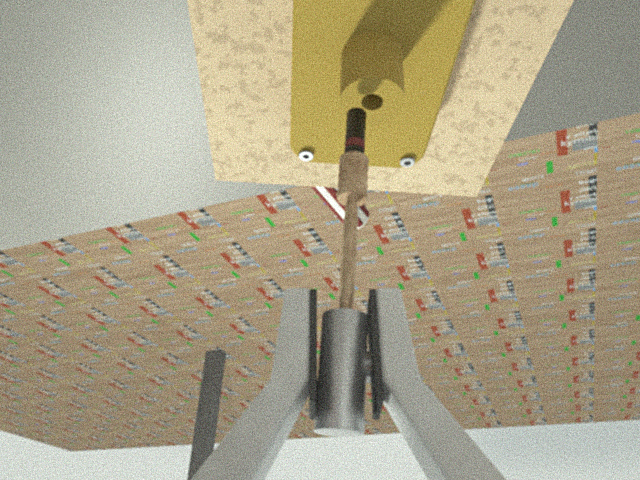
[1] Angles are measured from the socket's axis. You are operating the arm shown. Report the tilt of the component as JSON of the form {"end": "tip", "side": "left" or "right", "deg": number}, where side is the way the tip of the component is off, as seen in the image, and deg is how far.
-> {"end": "tip", "side": "right", "deg": 2}
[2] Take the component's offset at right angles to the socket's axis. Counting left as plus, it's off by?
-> 4 mm
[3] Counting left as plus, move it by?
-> -4 mm
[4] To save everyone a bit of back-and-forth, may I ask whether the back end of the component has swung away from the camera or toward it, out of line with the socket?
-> Away
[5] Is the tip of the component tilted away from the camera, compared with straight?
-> No
